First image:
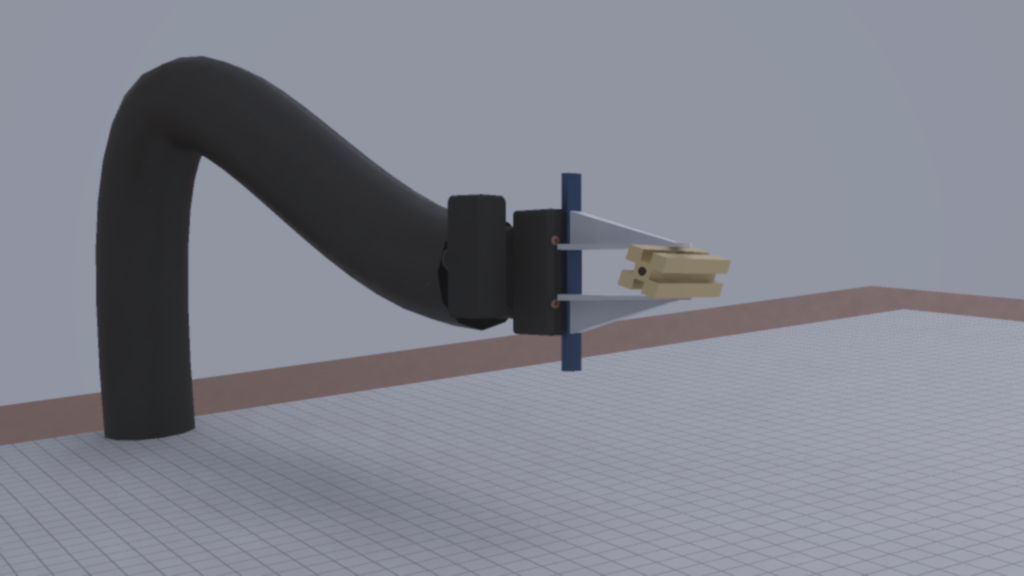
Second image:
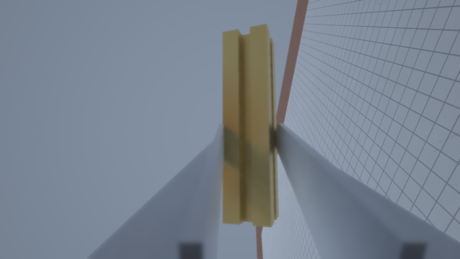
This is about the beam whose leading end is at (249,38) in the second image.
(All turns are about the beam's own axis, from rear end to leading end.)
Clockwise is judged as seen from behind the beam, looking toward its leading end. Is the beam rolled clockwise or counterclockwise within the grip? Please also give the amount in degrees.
counterclockwise, 19°
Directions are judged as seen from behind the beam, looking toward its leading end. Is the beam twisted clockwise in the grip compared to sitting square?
no
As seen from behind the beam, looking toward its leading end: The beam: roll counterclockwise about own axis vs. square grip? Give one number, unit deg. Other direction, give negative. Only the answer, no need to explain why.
19
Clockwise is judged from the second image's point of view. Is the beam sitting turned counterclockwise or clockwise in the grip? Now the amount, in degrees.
counterclockwise, 19°
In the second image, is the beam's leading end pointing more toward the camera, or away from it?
away
